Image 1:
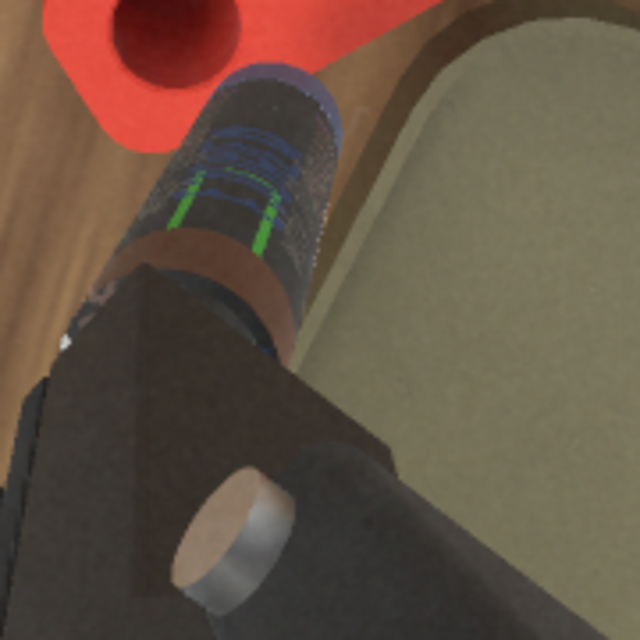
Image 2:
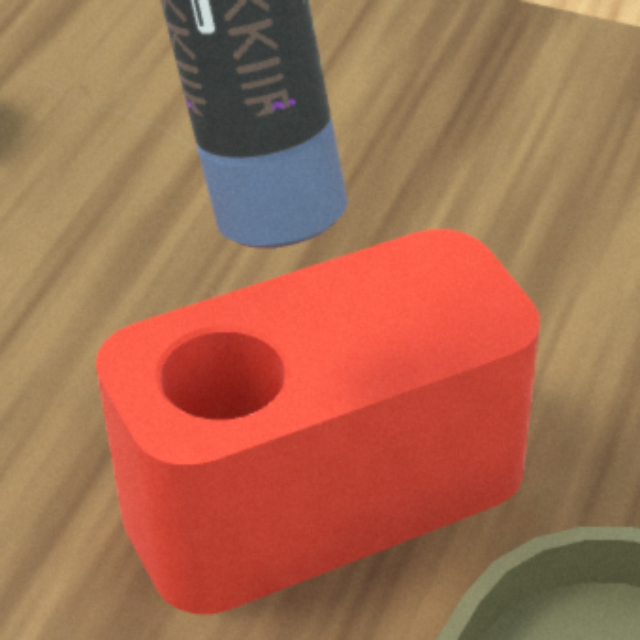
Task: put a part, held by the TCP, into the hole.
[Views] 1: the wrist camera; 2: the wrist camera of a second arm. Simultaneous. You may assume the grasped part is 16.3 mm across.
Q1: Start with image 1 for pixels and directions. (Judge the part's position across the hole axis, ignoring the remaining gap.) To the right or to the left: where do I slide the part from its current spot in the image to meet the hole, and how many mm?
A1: To the left, 9 mm
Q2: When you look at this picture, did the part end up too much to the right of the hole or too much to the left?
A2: right
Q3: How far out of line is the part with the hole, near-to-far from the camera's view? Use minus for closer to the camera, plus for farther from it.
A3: +4 mm
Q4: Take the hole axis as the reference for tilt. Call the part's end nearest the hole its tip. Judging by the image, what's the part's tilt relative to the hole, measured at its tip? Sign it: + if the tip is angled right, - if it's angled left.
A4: 8°
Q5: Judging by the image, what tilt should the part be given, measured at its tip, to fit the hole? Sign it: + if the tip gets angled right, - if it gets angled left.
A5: -8°
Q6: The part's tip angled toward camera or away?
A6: away
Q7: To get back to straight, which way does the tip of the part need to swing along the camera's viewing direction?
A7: Toward the camera
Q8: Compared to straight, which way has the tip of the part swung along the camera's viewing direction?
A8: Away from the camera
